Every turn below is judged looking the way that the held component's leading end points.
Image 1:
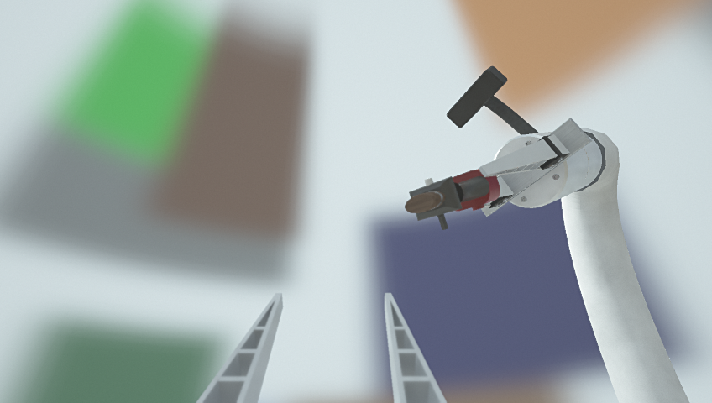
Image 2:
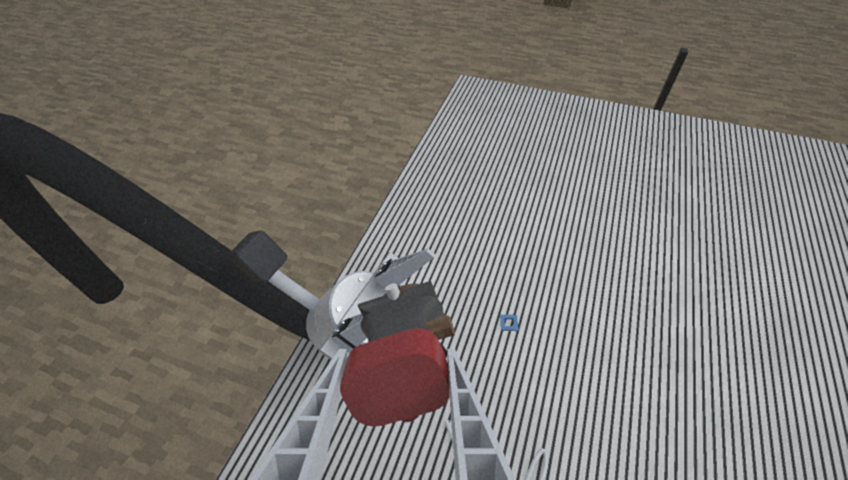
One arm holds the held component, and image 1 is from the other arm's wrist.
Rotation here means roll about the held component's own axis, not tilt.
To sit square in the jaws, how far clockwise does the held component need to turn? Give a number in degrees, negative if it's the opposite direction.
+20
